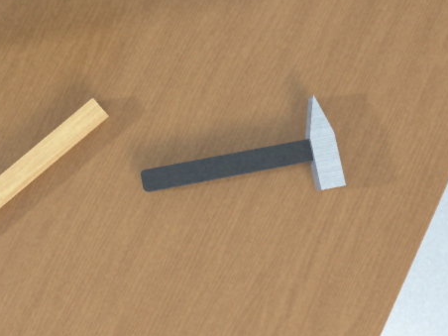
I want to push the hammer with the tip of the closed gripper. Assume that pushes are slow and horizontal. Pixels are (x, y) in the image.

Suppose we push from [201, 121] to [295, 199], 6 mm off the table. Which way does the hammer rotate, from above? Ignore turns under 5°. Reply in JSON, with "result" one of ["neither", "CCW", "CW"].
{"result": "CCW"}
